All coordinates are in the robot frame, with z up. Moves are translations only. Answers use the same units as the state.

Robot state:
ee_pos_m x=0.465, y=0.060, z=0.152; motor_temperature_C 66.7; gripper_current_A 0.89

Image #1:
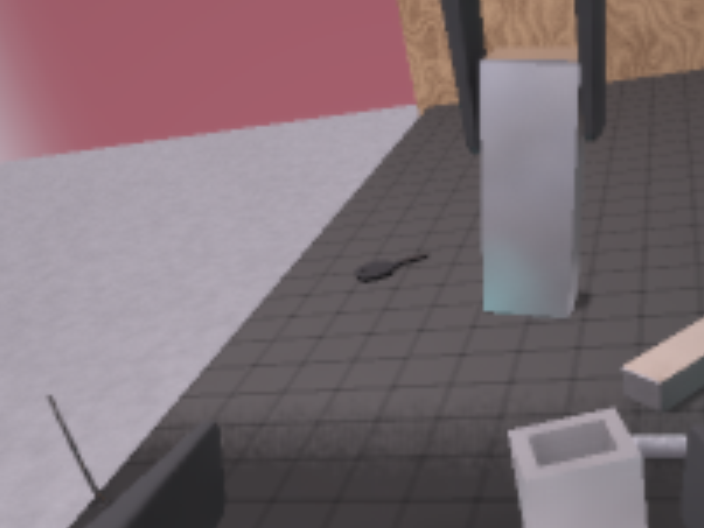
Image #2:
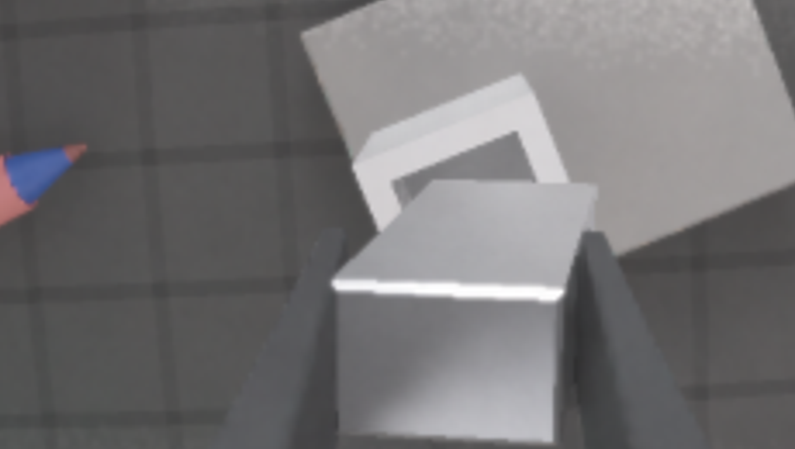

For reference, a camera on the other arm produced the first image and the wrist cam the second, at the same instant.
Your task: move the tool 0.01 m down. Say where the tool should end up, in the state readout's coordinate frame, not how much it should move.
x=0.465, y=0.060, z=0.142
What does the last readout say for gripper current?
0.89 A
